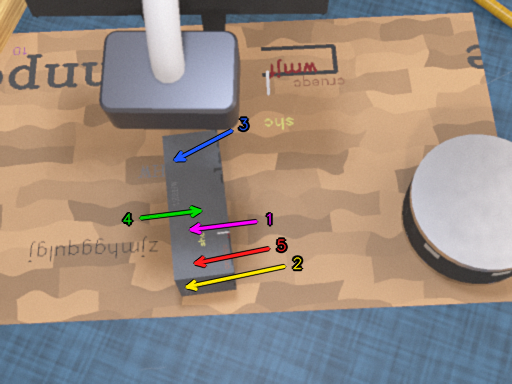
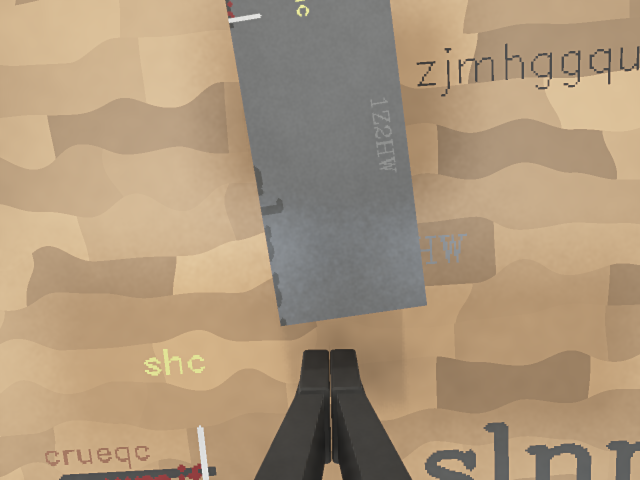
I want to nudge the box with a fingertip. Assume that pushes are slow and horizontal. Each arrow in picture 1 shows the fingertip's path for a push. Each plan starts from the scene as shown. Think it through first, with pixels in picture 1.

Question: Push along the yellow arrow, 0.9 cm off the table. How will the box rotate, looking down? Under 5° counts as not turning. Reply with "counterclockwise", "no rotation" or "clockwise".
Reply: Center of mass: (199, 212)
Path: (284, 266) to (187, 286)
Looking along the push, its line passes 4.1 cm left of the center of mass.
Pushing on the left turns it clockwise.
Answer: clockwise

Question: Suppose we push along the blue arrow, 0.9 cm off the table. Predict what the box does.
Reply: Center of mass: (199, 212)
Path: (231, 130) to (175, 159)
Looking along the push, its line passes 4.4 cm right of the center of mass.
Pushing on the right turns it counterclockwise.
Answer: It slides, and turns counterclockwise by about 25° (seen from above).
